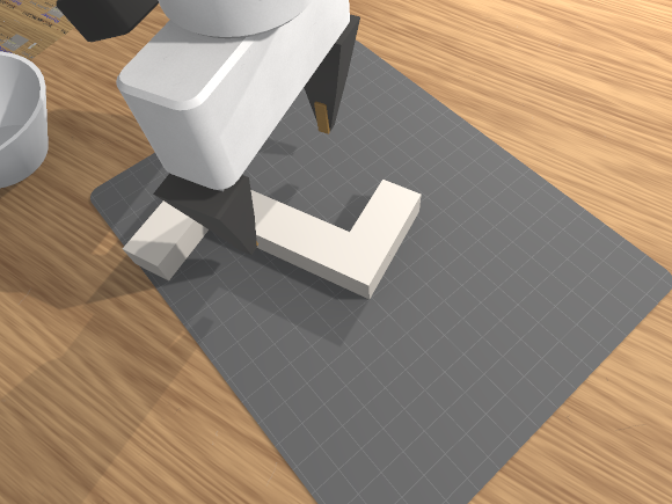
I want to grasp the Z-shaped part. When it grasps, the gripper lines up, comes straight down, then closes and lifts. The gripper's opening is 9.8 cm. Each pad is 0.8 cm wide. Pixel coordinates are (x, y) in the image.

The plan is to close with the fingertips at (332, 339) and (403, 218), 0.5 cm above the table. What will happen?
A finger hits the Z-shaped part on the way in.
